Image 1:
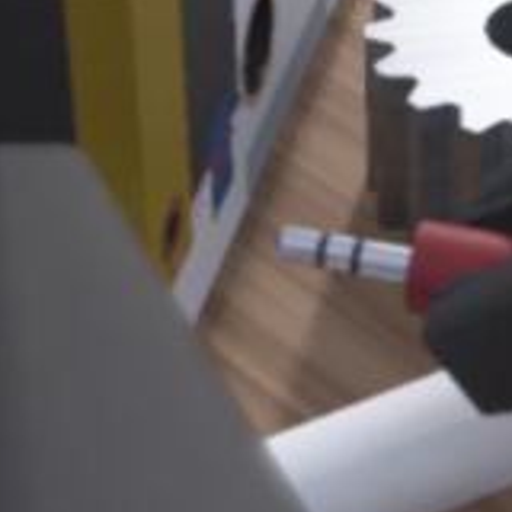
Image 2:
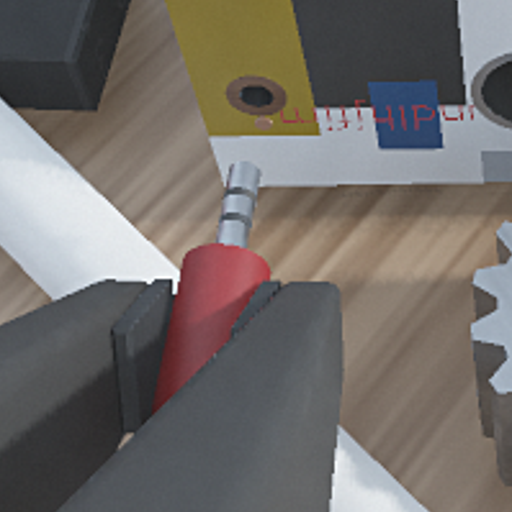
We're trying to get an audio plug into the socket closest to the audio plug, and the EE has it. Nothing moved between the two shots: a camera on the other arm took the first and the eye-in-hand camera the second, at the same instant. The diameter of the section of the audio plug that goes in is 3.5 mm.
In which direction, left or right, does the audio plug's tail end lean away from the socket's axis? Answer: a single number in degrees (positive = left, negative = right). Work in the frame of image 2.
2
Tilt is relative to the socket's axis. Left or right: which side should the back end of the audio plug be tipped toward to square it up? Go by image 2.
Right
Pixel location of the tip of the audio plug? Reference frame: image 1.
[279, 242]
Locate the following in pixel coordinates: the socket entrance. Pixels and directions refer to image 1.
[171, 228]
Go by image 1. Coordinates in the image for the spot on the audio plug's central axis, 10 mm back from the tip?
[377, 260]
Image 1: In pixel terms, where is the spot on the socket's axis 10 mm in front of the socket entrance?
[267, 244]
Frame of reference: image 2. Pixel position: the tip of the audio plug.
[245, 167]
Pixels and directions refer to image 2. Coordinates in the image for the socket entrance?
[256, 96]
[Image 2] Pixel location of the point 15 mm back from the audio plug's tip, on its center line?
[225, 276]
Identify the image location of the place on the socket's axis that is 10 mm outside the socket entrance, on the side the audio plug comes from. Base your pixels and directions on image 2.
[247, 161]
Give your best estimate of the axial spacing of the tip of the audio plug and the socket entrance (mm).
11.3
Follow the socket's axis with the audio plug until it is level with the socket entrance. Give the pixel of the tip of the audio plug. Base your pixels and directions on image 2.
[256, 93]
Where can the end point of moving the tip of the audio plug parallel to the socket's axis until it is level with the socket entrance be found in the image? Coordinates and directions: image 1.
[171, 224]
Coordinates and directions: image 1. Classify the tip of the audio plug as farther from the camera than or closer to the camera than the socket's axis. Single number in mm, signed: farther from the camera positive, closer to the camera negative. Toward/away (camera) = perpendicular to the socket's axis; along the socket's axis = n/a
-0.3
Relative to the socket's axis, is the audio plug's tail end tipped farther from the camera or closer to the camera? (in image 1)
closer
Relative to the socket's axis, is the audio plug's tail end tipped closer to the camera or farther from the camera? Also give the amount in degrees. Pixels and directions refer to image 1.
2° closer
